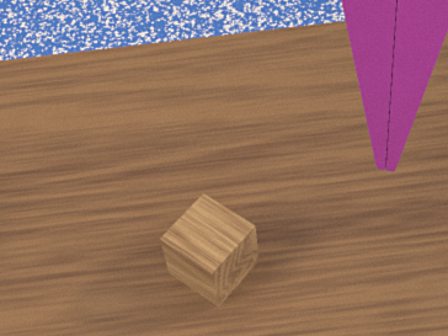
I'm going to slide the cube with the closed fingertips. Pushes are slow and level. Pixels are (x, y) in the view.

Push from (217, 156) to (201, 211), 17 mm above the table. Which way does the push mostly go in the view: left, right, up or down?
down

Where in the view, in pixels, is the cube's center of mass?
(211, 250)

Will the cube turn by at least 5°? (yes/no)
yes
